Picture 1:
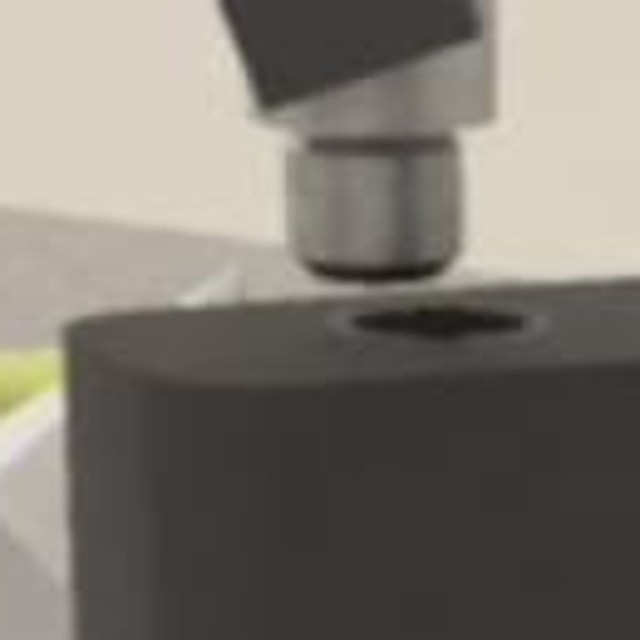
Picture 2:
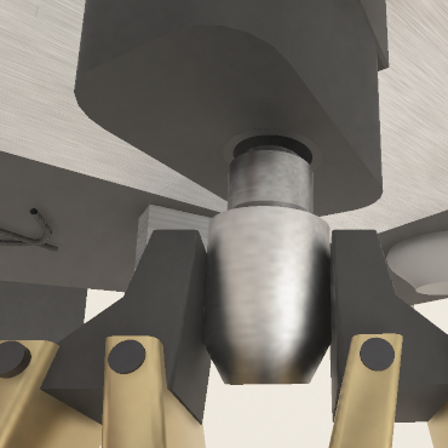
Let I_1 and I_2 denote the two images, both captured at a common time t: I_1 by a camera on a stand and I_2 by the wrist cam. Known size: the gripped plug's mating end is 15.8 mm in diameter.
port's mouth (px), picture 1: (440, 322)
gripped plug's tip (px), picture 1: (376, 275)
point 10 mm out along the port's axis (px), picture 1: (437, 209)
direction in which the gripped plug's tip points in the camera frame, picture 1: [-0.02, 0.93, 0.36]
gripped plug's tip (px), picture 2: (271, 161)
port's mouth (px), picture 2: (273, 157)
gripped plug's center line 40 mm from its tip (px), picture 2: (267, 373)
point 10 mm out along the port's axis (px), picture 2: (272, 202)
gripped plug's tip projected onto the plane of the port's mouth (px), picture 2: (271, 142)
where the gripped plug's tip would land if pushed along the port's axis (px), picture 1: (377, 321)
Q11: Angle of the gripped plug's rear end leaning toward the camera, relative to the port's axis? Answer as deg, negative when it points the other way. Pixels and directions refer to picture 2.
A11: 0
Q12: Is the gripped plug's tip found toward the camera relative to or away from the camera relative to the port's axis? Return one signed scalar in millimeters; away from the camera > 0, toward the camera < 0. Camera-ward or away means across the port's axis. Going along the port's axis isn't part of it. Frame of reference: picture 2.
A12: -5.5
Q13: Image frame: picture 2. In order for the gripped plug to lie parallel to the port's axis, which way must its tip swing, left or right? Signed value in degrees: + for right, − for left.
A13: 0
